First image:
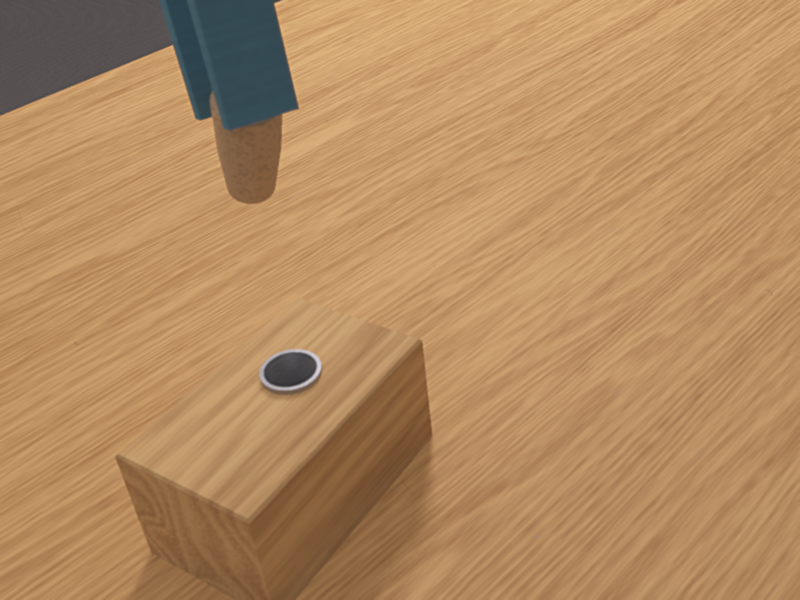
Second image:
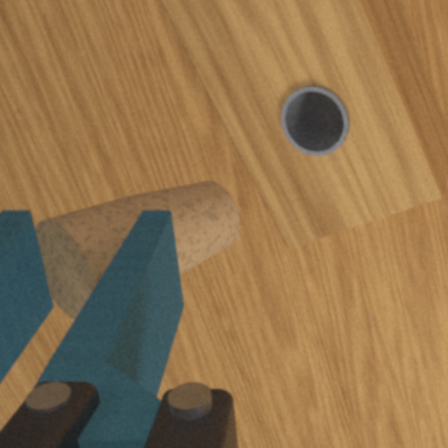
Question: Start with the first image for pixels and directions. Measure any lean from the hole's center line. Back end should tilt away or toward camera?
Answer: away
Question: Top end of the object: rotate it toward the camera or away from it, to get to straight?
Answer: Away
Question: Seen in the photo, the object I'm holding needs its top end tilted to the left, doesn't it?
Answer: Yes
